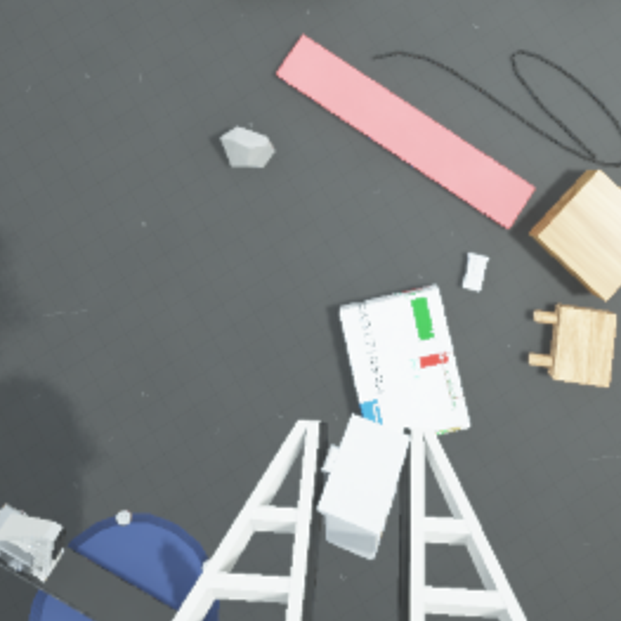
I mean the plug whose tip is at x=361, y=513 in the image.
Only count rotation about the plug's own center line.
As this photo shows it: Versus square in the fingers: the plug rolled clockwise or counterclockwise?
Clockwise
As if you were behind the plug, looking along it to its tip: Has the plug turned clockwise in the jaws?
Yes
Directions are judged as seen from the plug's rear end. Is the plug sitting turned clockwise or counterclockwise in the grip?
Clockwise
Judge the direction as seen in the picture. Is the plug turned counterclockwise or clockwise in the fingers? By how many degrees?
17 degrees clockwise
